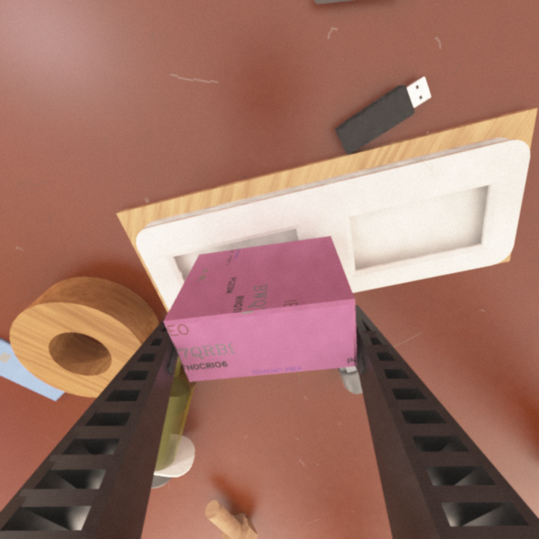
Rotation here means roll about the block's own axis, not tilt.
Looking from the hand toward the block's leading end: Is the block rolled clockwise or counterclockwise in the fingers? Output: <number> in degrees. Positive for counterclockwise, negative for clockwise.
10
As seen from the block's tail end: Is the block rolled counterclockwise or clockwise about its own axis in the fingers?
counterclockwise
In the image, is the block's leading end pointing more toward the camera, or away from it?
away
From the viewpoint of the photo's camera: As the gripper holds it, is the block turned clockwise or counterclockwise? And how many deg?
counterclockwise, 10°
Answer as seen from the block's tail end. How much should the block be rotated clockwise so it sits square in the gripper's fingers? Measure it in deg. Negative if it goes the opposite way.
10
